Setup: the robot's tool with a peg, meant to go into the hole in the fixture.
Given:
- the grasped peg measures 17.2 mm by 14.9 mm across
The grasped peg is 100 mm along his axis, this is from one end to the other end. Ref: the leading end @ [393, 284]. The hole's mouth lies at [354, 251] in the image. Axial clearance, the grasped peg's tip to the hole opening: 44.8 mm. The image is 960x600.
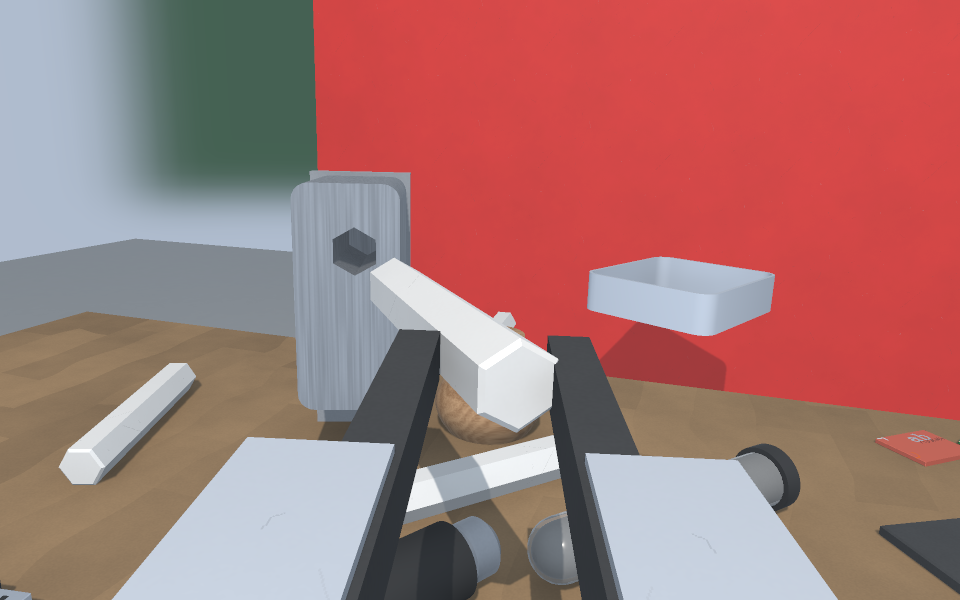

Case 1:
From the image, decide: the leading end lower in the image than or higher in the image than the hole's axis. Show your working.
Leading end at [393, 284], hole at [354, 251]
Gap along the axis ≈ 44.8 mm
Pushed straight in, it lands at [401, 258]
Its miss has a component of 7.5 px toward the bottom of the picture
Scale that way ≈ 2.62 px/mm
Offset = 7.5 / 2.62 = 2.9 mm
Answer: Lower
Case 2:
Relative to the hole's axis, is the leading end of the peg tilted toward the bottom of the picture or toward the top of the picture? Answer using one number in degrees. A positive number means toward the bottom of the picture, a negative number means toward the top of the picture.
2
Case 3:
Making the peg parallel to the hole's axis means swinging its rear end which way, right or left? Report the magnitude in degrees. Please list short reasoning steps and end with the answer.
Leading end at [393, 284]
50 mm back along its center line: [438, 321]
If it were straight, that would be at [379, 329]
The difference has a component of 58.9 px right
At about 4.19 px/mm, that's 58.9 / 4.19 = 14.1 mm
Its rear end leans asin(14.1 / 50) = 16° that way, so its leading end points left
Answer: 16° left
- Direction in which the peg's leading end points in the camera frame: [-0.33, -0.19, 0.92]
